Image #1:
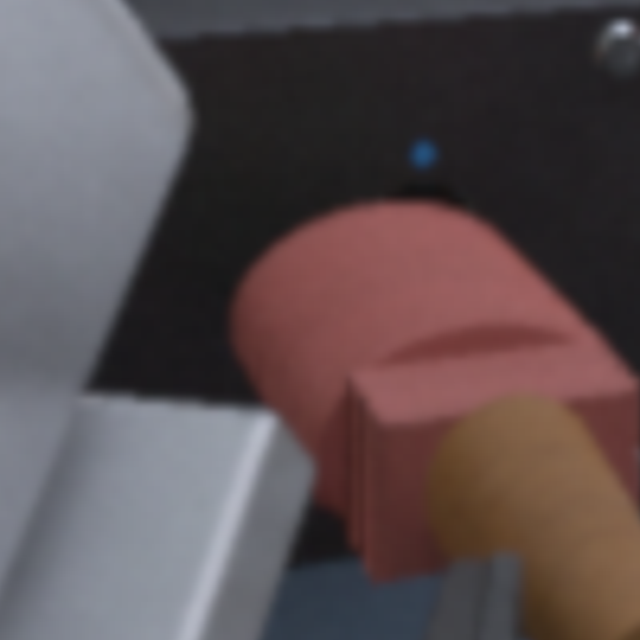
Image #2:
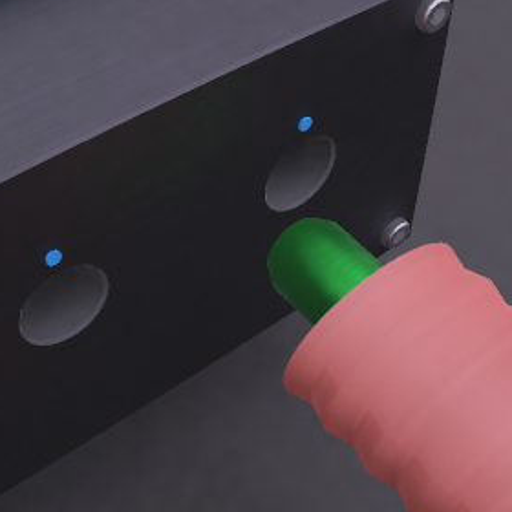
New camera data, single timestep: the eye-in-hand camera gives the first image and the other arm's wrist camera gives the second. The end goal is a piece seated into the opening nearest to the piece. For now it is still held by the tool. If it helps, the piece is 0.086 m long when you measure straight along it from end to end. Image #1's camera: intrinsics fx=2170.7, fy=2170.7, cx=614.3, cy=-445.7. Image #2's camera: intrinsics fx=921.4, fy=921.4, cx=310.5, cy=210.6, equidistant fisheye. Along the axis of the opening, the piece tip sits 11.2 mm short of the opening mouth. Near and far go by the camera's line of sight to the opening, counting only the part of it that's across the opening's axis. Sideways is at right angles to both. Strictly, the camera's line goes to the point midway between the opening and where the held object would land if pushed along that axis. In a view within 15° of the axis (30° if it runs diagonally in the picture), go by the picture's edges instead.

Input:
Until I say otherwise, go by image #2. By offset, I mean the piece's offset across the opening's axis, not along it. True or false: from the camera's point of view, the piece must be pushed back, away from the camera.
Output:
True
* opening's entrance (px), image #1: (422, 241)
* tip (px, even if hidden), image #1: (346, 260)
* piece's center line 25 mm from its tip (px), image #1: (410, 347)
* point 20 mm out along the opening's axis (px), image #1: (475, 301)
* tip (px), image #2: (294, 245)
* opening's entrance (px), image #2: (301, 173)
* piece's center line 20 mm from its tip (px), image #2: (406, 349)
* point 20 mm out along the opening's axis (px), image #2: (401, 260)
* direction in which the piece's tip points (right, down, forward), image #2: [-0.65, -0.58, 0.49]
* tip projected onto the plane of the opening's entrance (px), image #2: (239, 194)
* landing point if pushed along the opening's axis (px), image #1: (322, 228)
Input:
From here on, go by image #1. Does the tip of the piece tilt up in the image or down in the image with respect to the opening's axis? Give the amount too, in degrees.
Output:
0°
